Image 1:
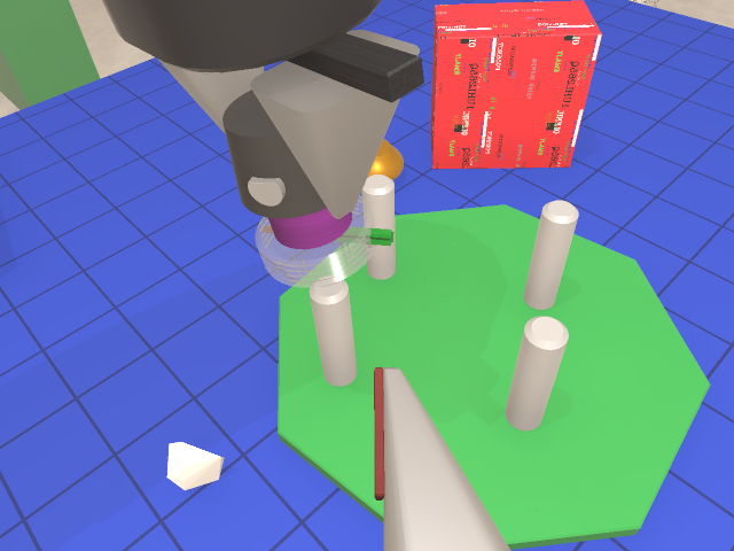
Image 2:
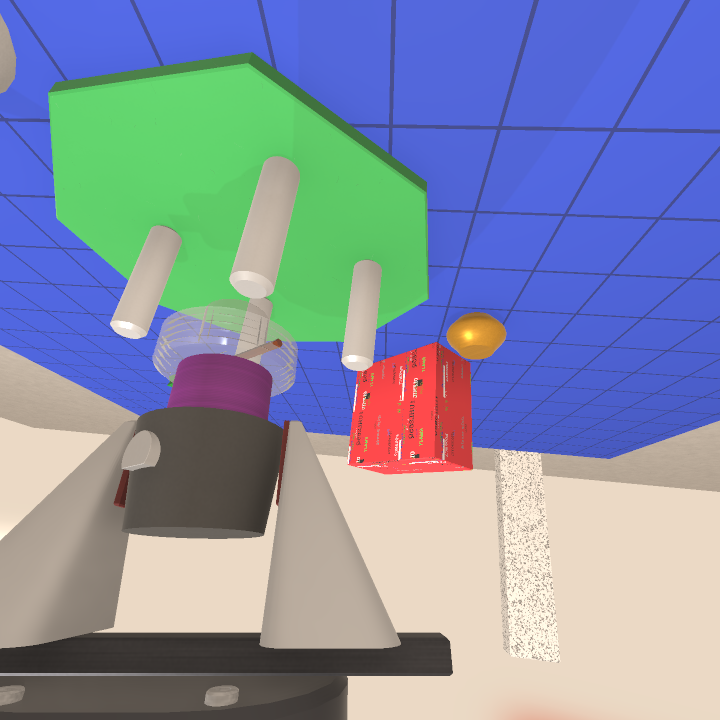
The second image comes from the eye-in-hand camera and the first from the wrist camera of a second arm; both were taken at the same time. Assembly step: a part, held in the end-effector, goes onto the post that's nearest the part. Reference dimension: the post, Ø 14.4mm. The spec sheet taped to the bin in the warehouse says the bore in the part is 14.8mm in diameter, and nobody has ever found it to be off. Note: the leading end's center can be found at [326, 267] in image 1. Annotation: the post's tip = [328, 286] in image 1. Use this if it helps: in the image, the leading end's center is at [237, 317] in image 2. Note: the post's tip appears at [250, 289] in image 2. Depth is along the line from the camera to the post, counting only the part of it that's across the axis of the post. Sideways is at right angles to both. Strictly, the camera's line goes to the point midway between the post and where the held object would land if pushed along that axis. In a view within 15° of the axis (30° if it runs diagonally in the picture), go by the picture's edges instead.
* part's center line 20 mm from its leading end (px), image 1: [313, 223]
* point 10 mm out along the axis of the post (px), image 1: [325, 266]
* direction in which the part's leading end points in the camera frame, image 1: [0.17, 0.70, 0.69]
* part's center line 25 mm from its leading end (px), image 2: [223, 389]
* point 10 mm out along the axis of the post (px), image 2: [243, 315]
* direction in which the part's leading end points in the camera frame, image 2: [0.00, -0.87, 0.49]
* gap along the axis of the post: 11.1 mm
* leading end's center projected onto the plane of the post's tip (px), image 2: [245, 288]
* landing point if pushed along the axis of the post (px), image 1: [329, 289]

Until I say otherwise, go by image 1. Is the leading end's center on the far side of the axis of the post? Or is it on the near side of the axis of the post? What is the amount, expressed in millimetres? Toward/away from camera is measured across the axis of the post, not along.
1.6 mm to the near side

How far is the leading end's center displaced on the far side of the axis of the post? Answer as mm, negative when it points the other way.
-1.6

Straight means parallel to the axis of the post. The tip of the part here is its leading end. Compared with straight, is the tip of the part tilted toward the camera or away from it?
The tip is tilted 3° toward the camera.

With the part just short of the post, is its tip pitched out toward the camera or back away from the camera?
Out toward the camera

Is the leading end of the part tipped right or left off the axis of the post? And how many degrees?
7 degrees right

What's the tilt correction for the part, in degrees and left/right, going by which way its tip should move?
7° left

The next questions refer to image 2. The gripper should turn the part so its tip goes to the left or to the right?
So the tip goes to the right.

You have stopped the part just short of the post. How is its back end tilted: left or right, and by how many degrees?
Right, 4°
